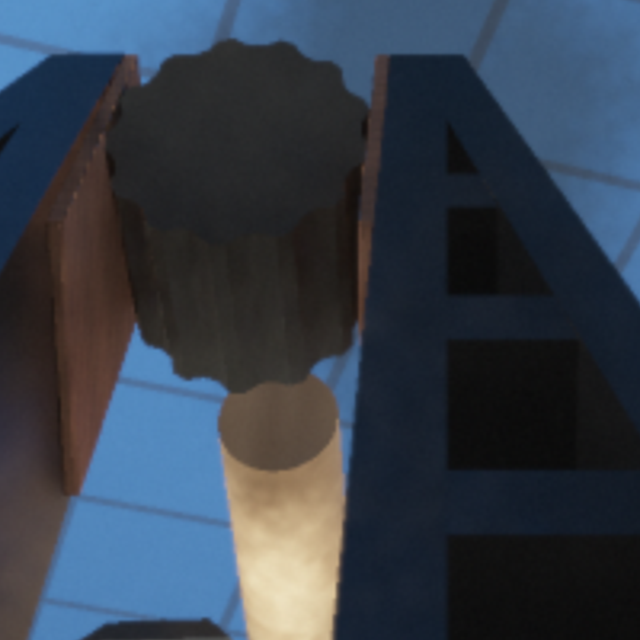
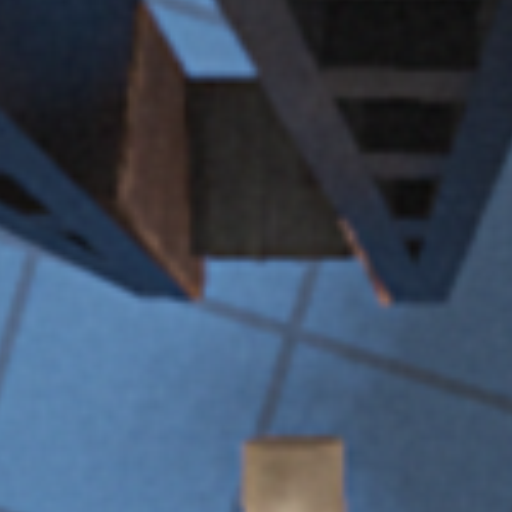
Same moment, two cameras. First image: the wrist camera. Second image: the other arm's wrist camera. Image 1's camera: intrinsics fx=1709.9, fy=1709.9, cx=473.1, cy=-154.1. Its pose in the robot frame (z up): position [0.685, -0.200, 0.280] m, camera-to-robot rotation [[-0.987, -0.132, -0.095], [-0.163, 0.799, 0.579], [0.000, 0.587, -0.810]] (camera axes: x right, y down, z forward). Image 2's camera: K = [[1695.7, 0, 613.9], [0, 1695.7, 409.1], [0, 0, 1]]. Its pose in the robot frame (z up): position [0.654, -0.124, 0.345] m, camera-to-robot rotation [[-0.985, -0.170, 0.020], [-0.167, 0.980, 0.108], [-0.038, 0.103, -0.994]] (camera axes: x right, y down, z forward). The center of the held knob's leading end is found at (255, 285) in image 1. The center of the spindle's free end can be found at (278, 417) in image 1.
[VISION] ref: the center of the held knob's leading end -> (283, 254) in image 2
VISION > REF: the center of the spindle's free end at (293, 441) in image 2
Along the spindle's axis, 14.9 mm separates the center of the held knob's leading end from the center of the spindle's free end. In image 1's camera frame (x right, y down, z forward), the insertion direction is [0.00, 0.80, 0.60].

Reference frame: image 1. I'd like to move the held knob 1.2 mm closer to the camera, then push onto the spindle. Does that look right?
No. That move goes the wrong way. Tilt the held knob's tail end 3.4° farther from the camera, pivoting on its leading end. Shift the held knob 1.2 mm farther from the camera. Then push it straight on.
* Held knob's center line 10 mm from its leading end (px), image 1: (243, 177)
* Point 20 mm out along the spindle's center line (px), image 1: (256, 211)
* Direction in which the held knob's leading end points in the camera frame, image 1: [-0.01, 0.77, 0.64]
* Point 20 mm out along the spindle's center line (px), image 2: (289, 188)
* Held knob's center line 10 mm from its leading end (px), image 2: (280, 124)
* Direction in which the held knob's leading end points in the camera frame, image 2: [-0.01, 0.98, 0.18]
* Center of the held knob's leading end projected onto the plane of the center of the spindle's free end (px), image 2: (286, 443)
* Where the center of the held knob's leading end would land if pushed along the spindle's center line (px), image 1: (272, 434)
